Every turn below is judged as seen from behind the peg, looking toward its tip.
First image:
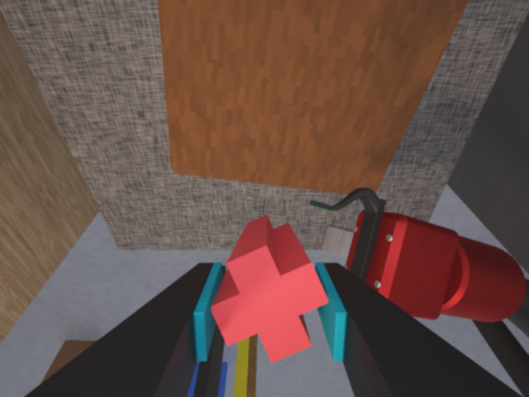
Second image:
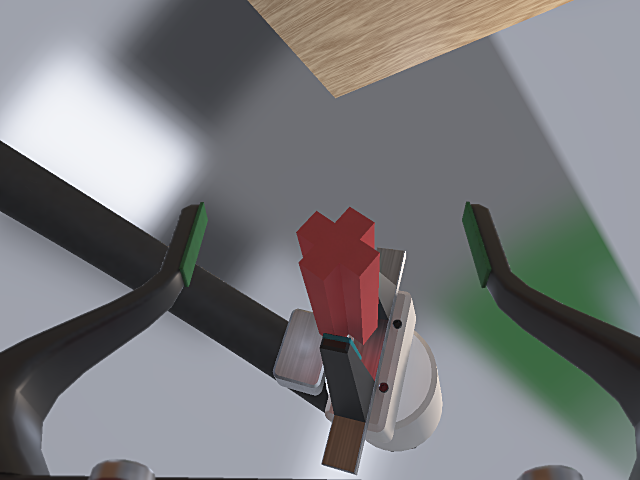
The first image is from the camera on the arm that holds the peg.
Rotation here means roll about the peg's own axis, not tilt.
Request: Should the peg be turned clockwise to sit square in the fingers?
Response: yes

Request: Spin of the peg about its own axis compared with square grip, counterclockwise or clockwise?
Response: counterclockwise
